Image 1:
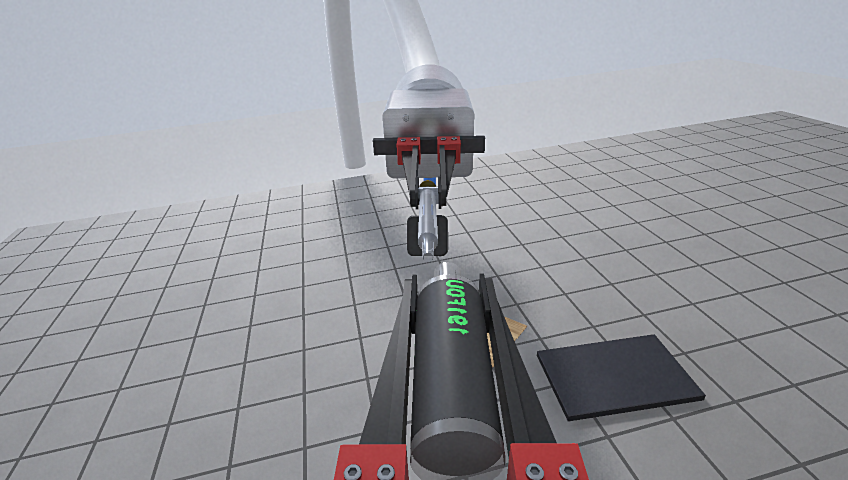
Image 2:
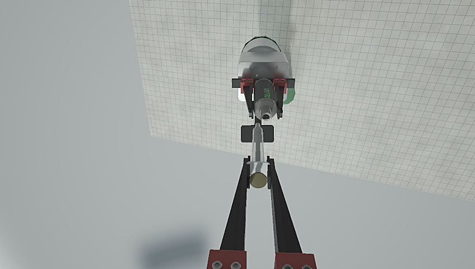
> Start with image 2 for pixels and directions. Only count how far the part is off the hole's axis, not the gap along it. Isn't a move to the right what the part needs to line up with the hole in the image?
Yes
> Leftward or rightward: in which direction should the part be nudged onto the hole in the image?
Rightward
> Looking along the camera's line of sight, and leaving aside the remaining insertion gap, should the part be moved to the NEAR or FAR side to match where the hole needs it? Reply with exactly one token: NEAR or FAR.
NEAR
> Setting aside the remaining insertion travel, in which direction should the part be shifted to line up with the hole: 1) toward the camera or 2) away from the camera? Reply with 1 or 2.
1
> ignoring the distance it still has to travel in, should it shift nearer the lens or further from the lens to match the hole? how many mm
nearer the lens, 6 mm
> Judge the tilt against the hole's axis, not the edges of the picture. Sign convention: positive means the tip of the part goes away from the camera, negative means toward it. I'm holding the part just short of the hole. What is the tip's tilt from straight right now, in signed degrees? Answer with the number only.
7.9
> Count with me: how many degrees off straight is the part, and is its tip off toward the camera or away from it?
7.9 degrees, away from the camera.
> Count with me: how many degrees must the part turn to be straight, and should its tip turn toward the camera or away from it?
7.9 degrees, toward the camera.
